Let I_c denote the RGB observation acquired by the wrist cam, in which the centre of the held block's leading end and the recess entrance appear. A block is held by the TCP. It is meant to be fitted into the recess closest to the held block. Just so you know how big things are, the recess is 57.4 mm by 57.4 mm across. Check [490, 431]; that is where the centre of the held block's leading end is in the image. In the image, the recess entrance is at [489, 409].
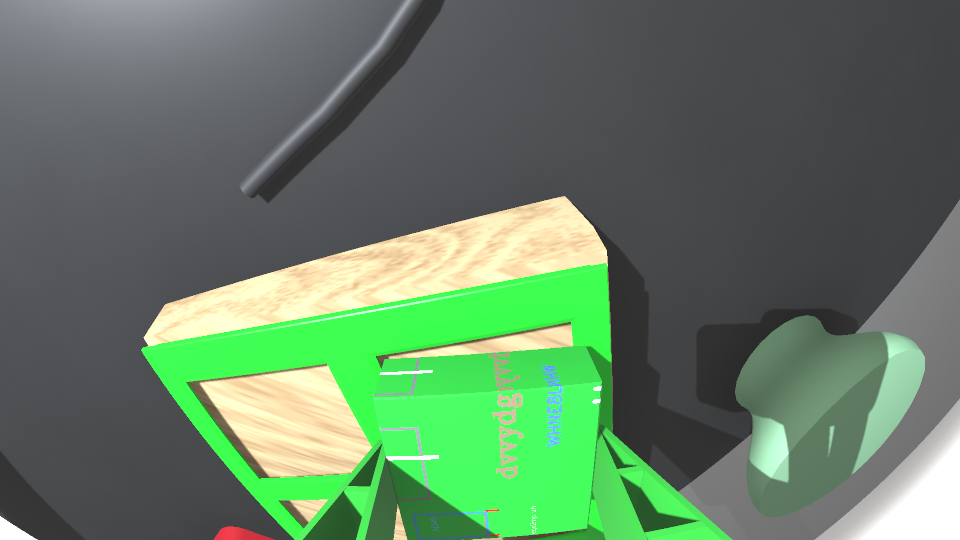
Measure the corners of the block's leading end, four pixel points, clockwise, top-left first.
[384, 358], [584, 344], [576, 485], [412, 497]
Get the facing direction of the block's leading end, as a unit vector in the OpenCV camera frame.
[-0.03, -0.33, 0.94]
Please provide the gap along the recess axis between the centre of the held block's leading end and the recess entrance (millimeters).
9 mm
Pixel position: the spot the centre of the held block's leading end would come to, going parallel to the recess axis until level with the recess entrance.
[488, 409]
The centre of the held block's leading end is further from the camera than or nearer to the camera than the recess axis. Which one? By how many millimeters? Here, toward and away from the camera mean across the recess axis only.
0 mm
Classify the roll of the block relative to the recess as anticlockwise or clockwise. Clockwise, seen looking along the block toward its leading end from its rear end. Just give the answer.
Clockwise
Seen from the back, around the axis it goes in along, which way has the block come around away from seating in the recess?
Clockwise
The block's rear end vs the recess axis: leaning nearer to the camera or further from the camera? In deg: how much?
Nearer, 11°
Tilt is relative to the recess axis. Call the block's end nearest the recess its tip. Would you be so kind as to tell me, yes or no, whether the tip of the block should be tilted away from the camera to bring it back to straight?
No
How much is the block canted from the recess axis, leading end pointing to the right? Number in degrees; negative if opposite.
0
